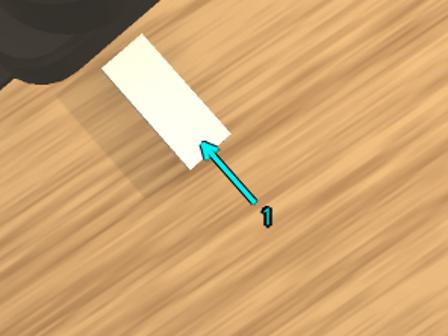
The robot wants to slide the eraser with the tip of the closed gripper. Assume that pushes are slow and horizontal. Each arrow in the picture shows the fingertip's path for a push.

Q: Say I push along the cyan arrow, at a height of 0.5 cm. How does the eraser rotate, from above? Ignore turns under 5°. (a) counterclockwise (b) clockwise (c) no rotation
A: c
